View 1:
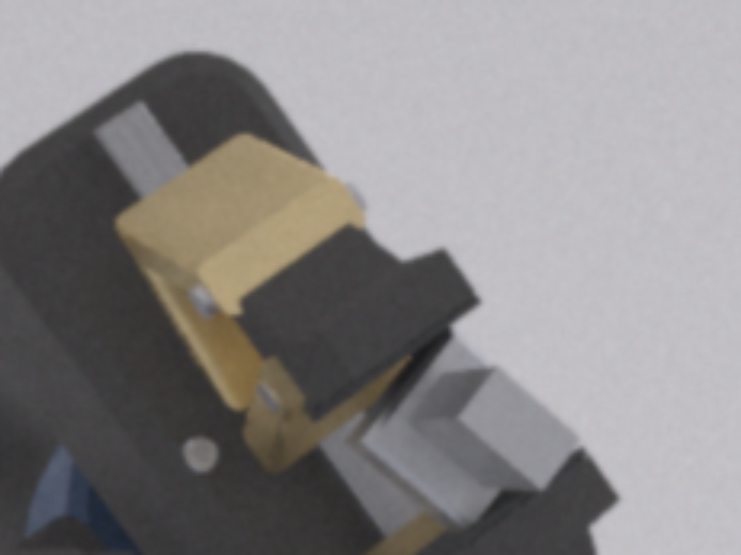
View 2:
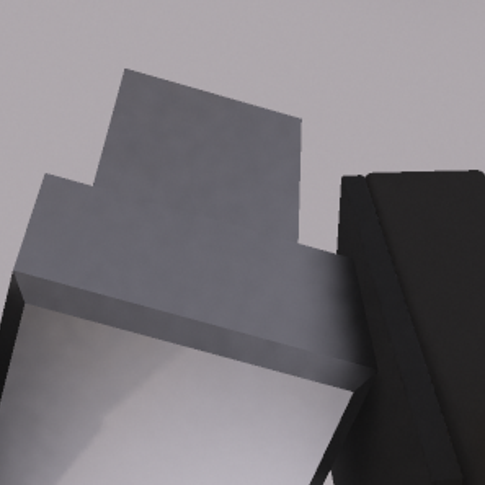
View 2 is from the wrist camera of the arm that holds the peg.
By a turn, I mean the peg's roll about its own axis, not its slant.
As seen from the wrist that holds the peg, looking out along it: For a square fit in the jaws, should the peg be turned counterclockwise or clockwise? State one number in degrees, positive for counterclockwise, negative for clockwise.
15.8
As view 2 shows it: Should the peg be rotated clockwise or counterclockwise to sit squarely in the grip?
counterclockwise
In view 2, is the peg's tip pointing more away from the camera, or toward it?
away
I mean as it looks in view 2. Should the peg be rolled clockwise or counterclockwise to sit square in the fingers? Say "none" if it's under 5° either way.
counterclockwise
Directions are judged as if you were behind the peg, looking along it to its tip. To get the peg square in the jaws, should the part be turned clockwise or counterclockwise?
counterclockwise
